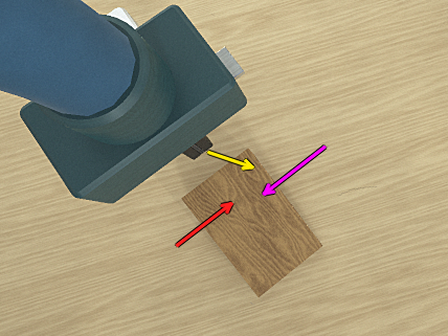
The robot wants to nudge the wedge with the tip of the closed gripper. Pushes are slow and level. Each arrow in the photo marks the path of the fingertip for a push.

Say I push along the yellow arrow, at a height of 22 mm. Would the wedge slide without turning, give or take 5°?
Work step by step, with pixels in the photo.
The push goes from [208, 152] to [252, 167].
In the photo, it goes mostly right.
The center of mass is at [245, 210].
The push's line passes above the center of mass.
Pushing right, above the center of mass, turns it clockwise.
Answer: No.
